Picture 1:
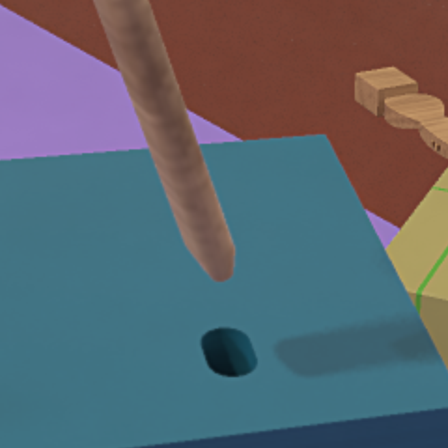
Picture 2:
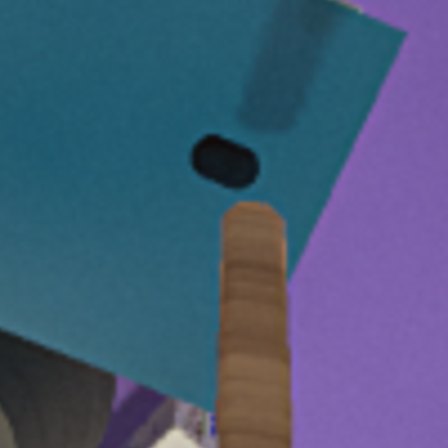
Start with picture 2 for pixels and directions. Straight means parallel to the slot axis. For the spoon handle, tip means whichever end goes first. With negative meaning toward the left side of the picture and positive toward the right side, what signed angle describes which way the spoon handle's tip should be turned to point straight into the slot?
-5.8°

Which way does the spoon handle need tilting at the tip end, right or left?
Left

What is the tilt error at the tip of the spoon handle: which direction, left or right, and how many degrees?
Right, 5.8°

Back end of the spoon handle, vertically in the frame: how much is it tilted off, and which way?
16.5°, down

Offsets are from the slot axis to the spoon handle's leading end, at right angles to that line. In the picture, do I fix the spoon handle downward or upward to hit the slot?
Fix it upward in the picture.

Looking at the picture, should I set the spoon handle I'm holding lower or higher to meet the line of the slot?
higher

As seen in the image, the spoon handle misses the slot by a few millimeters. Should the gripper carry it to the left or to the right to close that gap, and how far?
To the left, 2.4 mm

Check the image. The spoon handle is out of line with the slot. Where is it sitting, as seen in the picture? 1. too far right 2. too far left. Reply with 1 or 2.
1

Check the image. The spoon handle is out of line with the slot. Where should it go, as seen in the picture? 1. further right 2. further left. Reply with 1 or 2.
2

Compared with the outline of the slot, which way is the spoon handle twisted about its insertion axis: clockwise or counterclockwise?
It's twisted counterclockwise.
